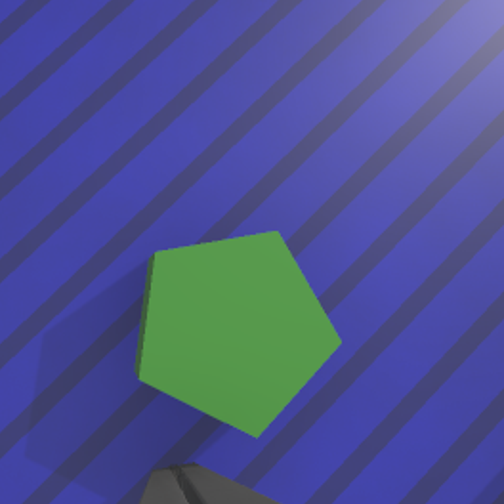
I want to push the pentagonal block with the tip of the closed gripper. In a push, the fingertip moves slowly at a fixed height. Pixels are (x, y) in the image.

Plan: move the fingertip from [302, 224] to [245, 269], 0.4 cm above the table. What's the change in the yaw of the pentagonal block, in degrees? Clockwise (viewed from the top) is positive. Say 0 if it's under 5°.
-12
